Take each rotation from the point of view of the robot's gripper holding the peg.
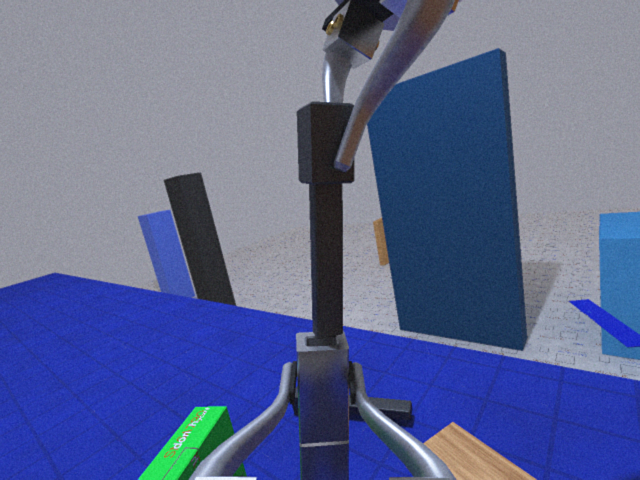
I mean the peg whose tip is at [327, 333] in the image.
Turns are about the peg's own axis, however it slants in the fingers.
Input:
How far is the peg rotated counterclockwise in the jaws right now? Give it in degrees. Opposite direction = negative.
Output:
-2.5

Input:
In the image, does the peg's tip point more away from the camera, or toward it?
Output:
away
